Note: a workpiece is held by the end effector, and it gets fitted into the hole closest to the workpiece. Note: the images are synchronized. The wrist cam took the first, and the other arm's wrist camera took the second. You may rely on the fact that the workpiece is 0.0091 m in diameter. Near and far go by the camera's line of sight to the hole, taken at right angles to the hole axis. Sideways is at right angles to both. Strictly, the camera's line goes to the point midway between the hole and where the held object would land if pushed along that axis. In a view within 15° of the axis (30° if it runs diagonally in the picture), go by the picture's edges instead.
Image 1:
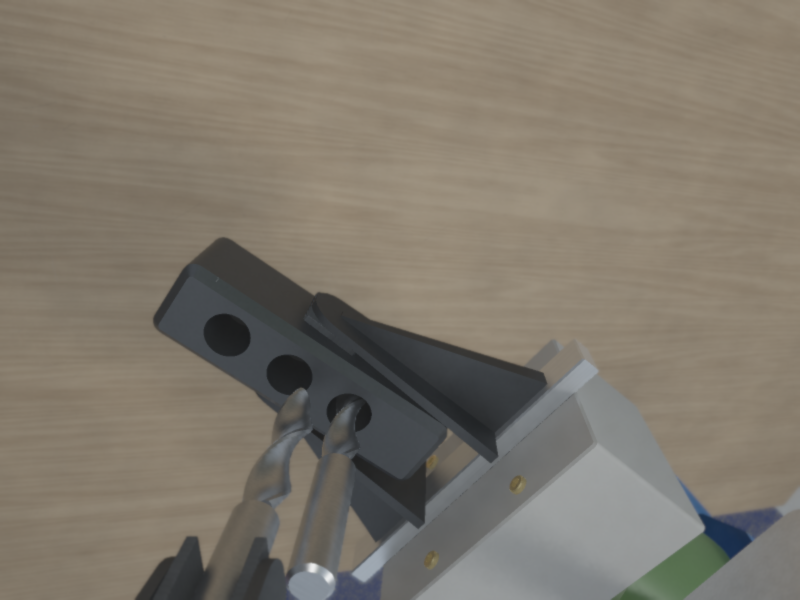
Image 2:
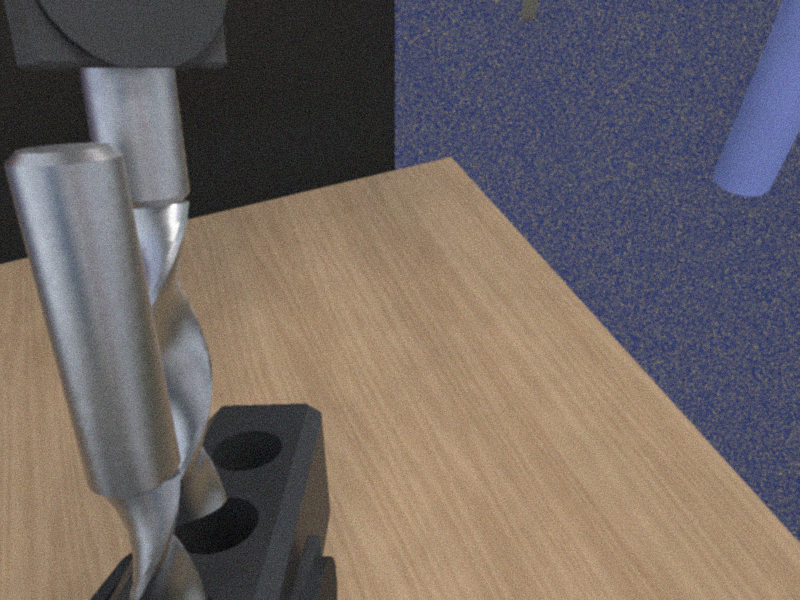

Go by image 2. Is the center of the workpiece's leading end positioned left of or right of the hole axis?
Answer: Left
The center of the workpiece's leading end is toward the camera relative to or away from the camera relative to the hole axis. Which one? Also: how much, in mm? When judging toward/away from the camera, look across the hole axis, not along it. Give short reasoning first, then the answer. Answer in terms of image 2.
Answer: Image 2: leading end at (193, 510), hole at (217, 524)
Image 1: leading end at (302, 403), hole at (289, 375)
Let g be the gap along the axis, d the offset away from image 2's camera, and s the offset to the right in image 2
s ≈ -2.6 mm
In image 2 it looks 2.5 mm out along the axis: 0.78 g + 0.62 d + 0.01 s = 2.5
In image 1 it looks 5.7 mm across the axis (right is positive): -0.98 d - 0.2 s = 5.7
Solving: g = 7.4 mm, d = -5.3 mm
Answer: Toward, 5.3 mm
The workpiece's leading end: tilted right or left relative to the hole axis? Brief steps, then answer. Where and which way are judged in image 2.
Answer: Leading end at (193, 510)
50 mm back along its center line: (134, 116)
If it were straight, that would be at (119, 116)
The difference has a component of 15.0 px right
At about 10.38 px/mm, that's 15.0 / 10.38 = 1.4 mm
Its rear end leans asin(1.4 / 50) = 2° that way, so its leading end points left
Answer: Left
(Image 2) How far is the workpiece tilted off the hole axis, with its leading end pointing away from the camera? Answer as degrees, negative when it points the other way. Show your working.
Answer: If it were straight, the workpiece would be seen about 53° from end-on
It's seen about 54° from end-on
Its rear end leans 54 - 53 = 1° away from the camera, so its leading end points toward the camera
Answer: -1
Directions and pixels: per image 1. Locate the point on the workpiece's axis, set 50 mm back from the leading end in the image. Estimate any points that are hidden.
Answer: (241, 553)
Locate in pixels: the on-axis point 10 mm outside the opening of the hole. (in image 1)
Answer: (280, 395)
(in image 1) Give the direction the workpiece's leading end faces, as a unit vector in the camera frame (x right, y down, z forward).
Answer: [0.05, -0.35, 0.94]
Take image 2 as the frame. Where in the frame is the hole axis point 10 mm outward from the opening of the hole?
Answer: (207, 466)
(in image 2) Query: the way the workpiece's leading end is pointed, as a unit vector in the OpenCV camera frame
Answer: [0.01, 0.94, 0.34]
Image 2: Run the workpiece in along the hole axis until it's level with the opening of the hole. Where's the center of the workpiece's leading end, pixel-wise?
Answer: (202, 554)
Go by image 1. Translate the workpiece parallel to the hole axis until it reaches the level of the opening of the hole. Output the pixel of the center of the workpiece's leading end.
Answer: (307, 388)
